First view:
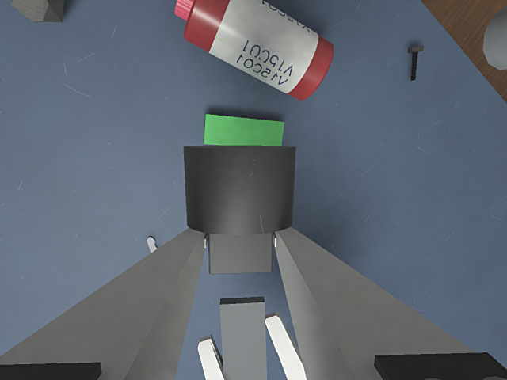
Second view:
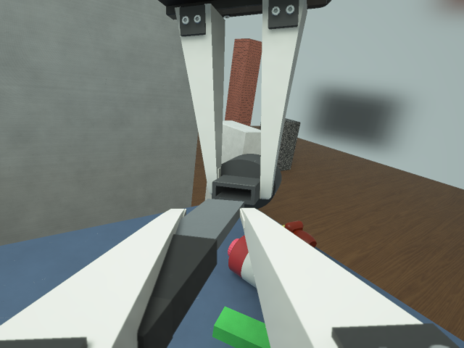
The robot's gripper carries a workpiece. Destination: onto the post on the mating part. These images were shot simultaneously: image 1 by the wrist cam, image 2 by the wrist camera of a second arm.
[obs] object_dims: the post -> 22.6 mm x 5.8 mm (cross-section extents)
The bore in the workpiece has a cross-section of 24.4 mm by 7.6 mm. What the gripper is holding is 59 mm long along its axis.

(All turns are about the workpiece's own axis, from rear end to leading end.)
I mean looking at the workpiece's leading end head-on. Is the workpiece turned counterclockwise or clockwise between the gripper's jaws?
Clockwise
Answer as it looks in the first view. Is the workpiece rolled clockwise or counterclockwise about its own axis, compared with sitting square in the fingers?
Counterclockwise
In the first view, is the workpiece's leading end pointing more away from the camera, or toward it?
Away
